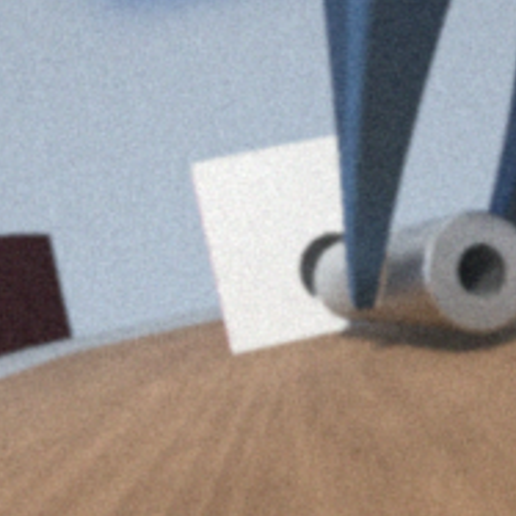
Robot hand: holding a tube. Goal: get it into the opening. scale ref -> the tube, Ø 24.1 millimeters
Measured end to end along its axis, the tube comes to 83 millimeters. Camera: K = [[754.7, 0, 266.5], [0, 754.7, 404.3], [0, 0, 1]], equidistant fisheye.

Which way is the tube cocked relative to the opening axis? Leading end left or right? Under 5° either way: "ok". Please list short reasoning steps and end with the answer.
Leading end at [353, 280]
50 mm back along its center line: [417, 275]
If it were straight, that would be at [393, 278]
The difference has a component of 24.6 px right
At about 4.13 px/mm, that's 24.6 / 4.13 = 6.0 mm
Its tail end leans asin(6.0 / 50) = 7° that way, so its leading end points left
Answer: Left
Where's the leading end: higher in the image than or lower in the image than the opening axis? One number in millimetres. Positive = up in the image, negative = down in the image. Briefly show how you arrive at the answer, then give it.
Leading end at [353, 280], opening at [336, 268]
Gap along the axis ≈ 35.4 mm
Pushed straight in, it lands at [334, 281]
Its miss has a component of 12.5 px down in the image
Scale that way ≈ 2.9 px/mm
Offset = 12.5 / 2.9 = 4.3 mm
Answer: -4.3
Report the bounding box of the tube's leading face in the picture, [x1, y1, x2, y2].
[314, 240, 391, 320]
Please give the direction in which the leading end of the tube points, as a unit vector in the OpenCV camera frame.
[-0.19, -0.13, 0.97]
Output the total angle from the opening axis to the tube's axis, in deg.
7°
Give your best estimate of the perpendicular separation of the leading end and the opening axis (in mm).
4.3 mm
